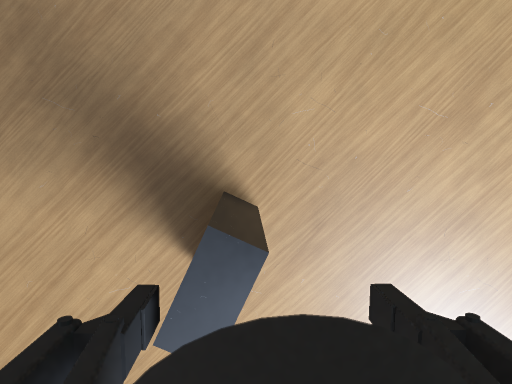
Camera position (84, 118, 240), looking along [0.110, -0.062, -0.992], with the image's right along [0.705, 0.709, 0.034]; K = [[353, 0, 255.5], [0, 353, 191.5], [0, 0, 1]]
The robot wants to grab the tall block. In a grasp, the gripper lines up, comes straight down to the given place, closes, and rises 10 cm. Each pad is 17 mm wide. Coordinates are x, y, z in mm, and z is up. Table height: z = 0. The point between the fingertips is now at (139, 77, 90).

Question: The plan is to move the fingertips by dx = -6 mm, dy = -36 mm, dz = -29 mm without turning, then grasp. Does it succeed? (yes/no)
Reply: no

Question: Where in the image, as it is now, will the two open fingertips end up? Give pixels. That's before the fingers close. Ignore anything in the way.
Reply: (116, 318) and (293, 317)

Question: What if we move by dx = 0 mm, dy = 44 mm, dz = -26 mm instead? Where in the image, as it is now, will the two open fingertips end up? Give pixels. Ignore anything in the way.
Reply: (232, 220) and (413, 221)

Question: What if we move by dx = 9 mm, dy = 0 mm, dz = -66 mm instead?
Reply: (194, 266) and (341, 266)

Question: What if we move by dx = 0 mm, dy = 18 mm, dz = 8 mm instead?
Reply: (184, 282) and (406, 281)

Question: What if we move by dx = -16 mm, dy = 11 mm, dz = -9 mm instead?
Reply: (155, 255) and (356, 255)
